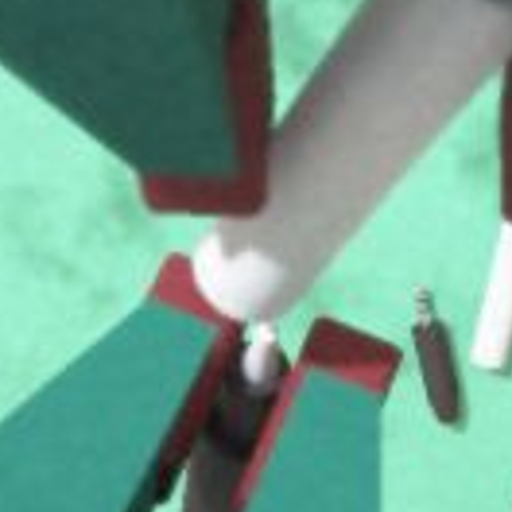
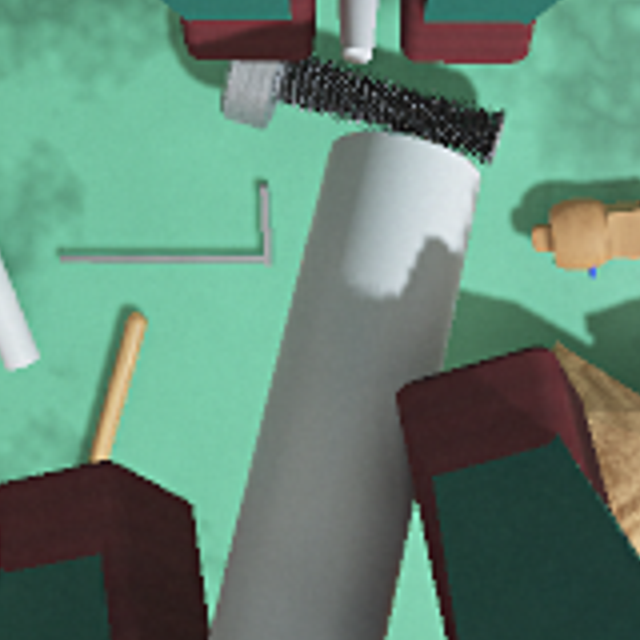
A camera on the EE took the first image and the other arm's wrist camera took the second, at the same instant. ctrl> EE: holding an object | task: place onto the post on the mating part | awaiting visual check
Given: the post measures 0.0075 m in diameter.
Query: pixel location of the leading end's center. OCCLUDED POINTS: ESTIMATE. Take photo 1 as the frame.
(248, 272)
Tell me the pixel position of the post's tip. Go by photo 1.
(268, 332)
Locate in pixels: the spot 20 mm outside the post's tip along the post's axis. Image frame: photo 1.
(294, 235)
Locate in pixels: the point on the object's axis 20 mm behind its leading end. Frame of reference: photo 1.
(326, 167)
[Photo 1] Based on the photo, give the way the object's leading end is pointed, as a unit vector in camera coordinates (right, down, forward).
[-0.50, 0.54, 0.68]
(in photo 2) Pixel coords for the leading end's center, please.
(405, 163)
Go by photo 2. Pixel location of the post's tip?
(357, 55)
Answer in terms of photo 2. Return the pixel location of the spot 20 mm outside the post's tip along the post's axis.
(355, 306)
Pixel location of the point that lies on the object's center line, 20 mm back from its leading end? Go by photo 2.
(344, 430)
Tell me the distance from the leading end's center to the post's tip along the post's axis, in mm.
9 mm
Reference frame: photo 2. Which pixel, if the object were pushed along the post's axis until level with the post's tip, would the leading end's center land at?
(404, 62)
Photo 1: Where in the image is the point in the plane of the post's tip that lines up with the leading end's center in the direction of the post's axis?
(240, 311)
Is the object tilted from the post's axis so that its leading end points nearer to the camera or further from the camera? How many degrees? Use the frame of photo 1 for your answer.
nearer, 3°
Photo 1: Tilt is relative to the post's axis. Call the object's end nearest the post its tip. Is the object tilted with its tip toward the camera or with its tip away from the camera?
It's tilted 3° with its tip toward the camera.
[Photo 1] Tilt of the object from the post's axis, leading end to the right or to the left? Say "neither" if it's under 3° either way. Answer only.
left
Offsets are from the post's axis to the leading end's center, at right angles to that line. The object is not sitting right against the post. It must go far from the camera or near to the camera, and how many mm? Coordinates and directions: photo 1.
Near to the camera, by 2 mm.
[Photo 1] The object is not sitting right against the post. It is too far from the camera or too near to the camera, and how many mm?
Too far from the camera, by 2 mm.
